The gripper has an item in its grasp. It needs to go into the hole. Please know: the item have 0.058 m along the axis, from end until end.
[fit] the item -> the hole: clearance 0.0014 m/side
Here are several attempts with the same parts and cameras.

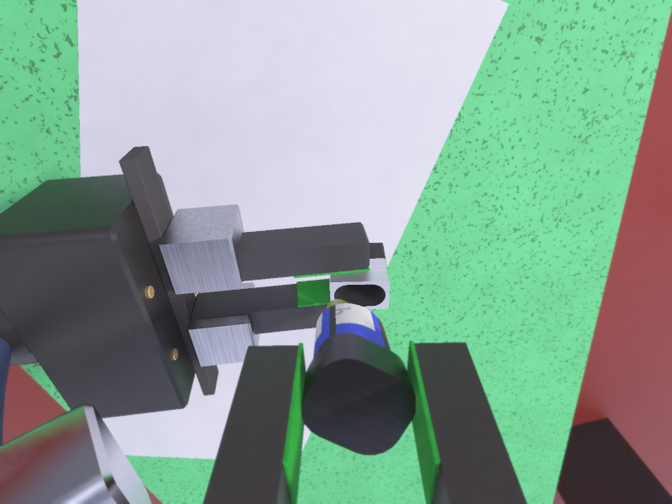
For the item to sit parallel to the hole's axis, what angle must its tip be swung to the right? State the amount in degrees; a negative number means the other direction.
2

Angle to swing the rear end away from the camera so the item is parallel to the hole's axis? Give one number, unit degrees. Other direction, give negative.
19

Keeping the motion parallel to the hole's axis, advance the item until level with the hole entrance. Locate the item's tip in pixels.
(348, 292)

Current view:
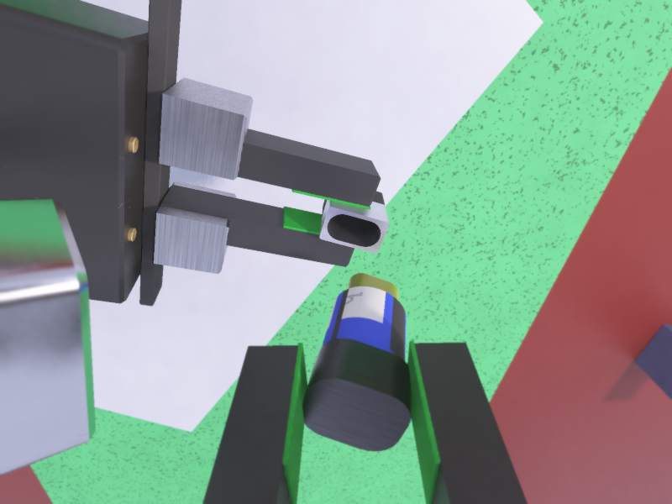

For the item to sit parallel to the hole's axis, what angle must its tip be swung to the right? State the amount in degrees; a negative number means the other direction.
-9

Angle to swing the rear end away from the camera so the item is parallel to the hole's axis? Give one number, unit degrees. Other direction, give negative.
3

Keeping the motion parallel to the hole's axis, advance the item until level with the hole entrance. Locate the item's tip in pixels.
(370, 262)

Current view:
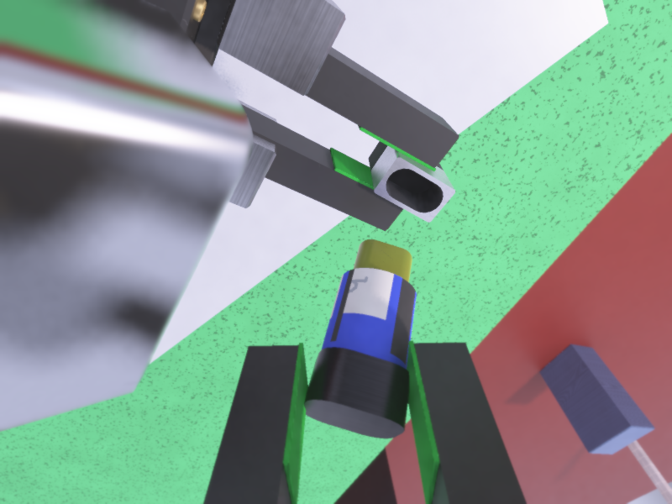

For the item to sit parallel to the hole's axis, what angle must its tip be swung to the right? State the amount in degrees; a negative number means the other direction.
-18

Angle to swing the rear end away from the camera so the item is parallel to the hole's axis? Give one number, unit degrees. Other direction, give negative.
-12

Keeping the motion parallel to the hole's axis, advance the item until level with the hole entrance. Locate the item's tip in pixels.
(382, 234)

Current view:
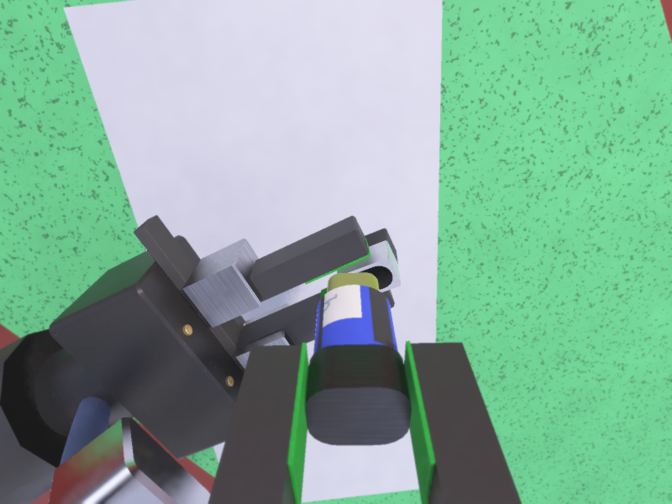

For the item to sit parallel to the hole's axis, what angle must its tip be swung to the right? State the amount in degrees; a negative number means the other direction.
3

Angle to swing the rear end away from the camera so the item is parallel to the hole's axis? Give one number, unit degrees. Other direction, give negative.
-3

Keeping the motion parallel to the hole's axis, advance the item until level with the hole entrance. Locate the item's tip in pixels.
(354, 258)

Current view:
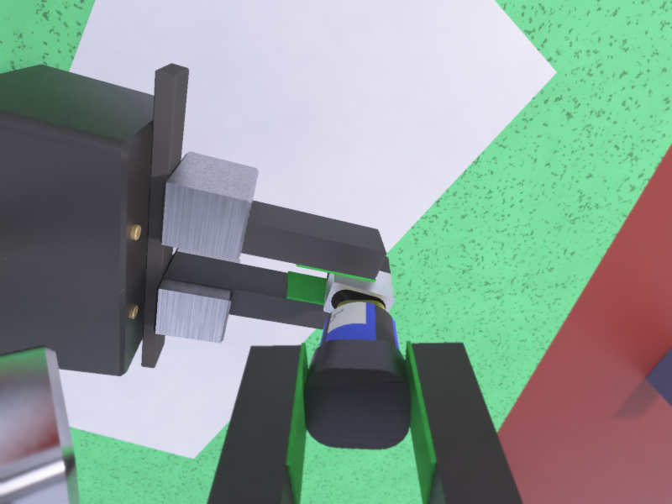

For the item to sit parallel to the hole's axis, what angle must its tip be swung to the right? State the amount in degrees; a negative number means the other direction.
-2

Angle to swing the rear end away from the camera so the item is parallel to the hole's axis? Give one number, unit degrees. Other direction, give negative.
15

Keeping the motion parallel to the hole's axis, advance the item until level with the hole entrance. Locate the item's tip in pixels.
(360, 308)

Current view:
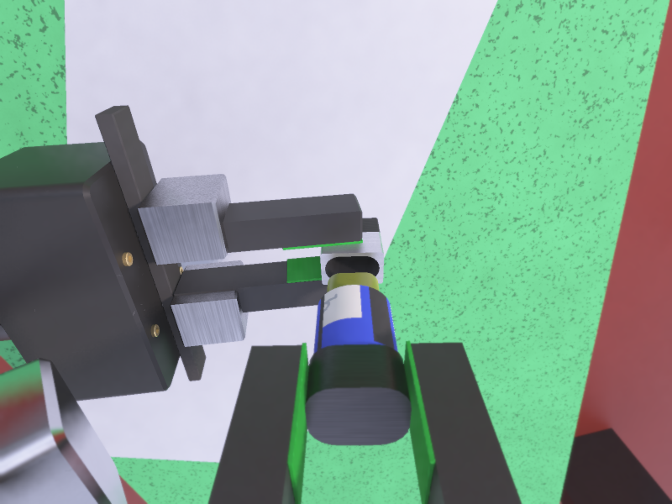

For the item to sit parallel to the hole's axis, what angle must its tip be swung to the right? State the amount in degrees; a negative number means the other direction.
0

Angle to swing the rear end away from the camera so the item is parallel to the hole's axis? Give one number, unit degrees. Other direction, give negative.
0

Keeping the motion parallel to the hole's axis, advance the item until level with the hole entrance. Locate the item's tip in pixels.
(352, 268)

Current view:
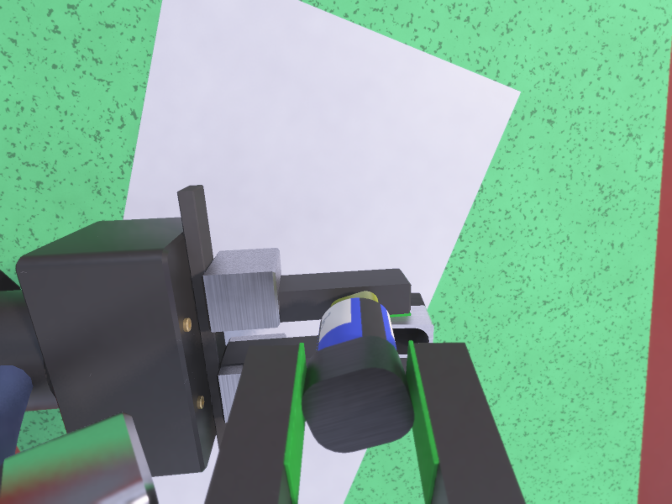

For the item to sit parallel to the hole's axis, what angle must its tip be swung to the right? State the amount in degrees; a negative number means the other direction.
1

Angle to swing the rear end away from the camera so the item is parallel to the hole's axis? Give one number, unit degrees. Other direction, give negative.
-1

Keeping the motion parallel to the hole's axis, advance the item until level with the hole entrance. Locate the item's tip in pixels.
(353, 304)

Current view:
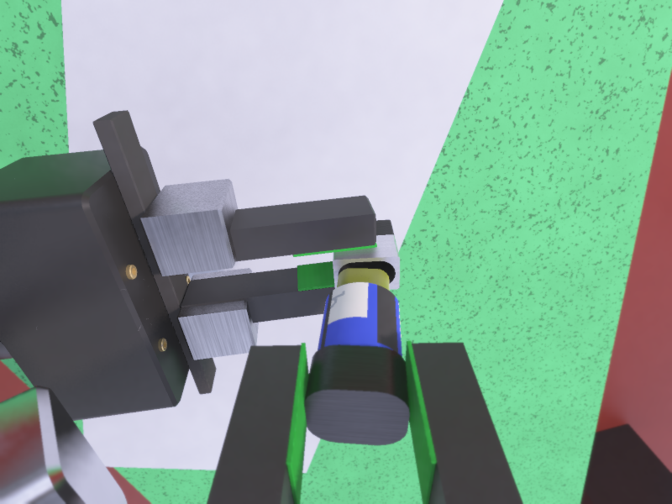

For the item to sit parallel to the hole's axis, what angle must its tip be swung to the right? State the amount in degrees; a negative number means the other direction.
-5

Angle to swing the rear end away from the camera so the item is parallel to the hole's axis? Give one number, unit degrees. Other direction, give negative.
-2

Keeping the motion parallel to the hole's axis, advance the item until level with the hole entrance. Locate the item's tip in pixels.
(363, 275)
